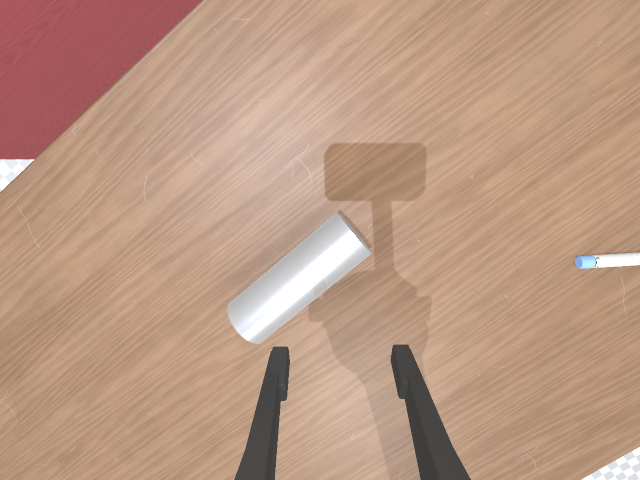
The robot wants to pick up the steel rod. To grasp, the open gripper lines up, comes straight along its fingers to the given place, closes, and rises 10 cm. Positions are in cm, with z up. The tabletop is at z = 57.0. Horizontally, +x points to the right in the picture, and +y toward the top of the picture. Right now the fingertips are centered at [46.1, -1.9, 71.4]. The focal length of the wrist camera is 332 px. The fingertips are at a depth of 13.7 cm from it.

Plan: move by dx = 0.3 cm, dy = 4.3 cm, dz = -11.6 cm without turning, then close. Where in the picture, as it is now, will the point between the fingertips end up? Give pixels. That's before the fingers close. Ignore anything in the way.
[335, 210]

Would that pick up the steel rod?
No.
